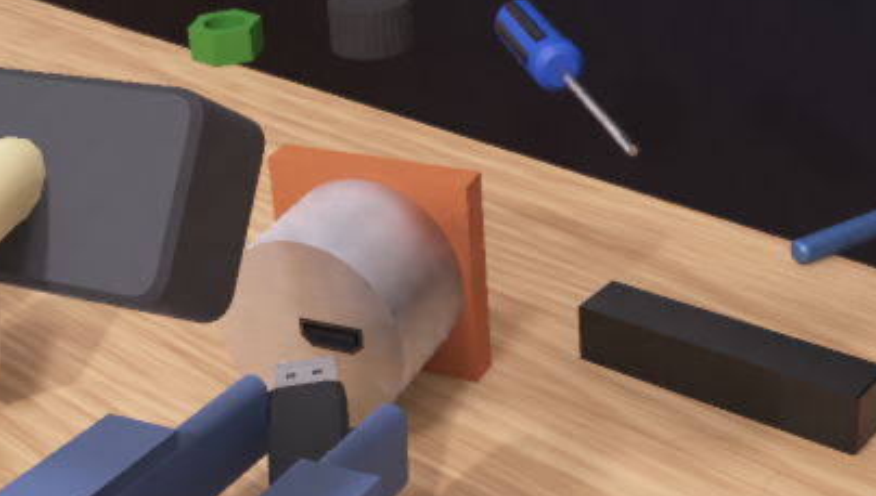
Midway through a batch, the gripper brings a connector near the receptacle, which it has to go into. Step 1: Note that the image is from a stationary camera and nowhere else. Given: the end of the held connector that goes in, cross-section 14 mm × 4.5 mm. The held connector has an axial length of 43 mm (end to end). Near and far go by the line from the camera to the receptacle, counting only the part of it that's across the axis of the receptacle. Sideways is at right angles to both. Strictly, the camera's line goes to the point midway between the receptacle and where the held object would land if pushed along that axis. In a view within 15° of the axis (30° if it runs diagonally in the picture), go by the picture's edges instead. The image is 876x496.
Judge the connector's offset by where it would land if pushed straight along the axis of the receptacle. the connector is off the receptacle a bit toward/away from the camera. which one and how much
away, 2 mm

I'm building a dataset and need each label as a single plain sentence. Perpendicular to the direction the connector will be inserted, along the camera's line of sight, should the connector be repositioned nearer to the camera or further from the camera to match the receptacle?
It should be repositioned nearer to the camera.

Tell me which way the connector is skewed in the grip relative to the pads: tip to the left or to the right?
Left

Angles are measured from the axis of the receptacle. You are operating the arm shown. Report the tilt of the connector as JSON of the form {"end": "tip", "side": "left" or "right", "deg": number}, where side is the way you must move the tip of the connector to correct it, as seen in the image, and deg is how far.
{"end": "tip", "side": "right", "deg": 34}

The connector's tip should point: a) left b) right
b

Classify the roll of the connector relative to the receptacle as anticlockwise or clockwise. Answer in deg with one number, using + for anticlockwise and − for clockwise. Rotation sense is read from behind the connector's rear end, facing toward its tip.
1
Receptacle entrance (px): [331, 336]
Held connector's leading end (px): [305, 365]
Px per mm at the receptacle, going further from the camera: 3.1
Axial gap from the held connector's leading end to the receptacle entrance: 11 mm
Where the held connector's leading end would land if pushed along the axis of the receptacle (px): [327, 341]
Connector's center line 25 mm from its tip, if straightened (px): [250, 423]
